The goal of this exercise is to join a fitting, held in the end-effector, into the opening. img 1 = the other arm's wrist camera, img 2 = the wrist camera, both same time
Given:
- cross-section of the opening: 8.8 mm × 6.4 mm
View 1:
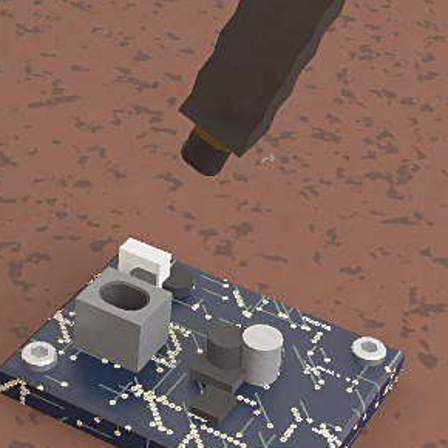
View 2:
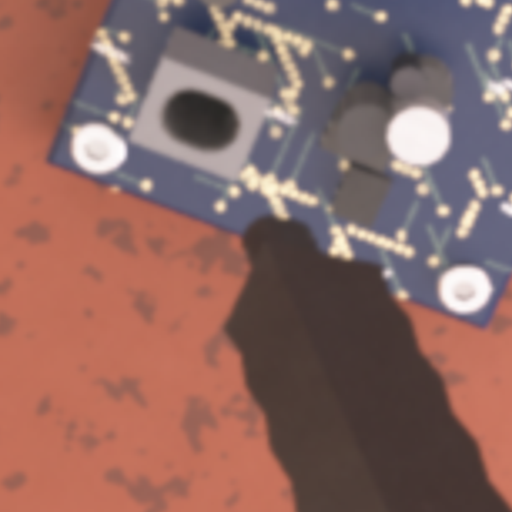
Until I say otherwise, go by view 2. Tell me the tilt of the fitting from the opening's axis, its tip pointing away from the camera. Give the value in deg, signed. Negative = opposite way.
-4.3
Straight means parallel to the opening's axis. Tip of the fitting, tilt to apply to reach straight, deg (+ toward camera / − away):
-4.3°
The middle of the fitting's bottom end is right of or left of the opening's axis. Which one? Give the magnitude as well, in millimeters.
Right, 10.9 mm
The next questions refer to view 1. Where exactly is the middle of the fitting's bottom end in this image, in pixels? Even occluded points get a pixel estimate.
[200, 160]
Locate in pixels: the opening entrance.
[124, 295]
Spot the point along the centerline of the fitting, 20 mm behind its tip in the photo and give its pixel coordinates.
[247, 78]
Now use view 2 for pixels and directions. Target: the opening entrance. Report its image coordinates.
[199, 120]
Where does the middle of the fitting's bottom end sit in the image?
[276, 238]
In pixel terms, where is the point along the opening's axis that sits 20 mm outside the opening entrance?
[178, 192]
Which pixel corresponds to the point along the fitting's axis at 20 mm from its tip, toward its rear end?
[332, 358]
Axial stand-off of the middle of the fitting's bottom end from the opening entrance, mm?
31.0 mm
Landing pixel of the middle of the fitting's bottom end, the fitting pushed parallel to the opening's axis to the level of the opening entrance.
[295, 120]
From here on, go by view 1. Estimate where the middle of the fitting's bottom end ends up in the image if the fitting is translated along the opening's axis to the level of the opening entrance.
[186, 303]
